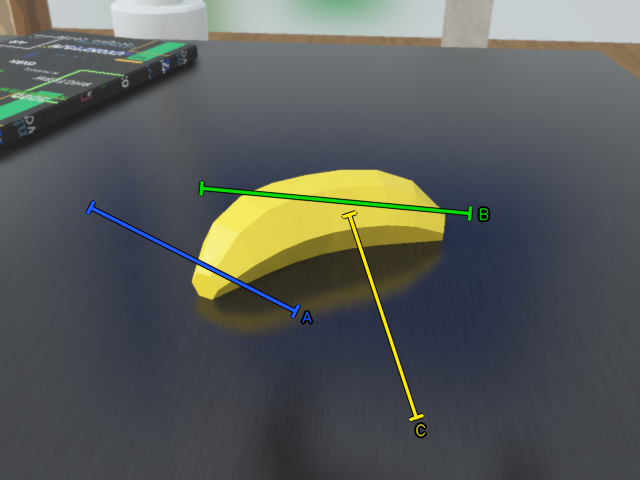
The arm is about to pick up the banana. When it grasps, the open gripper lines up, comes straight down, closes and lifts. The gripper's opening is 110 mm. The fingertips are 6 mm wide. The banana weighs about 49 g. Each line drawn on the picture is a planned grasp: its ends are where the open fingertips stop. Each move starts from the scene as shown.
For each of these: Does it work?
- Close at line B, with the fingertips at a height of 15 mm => No
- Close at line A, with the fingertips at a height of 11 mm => No
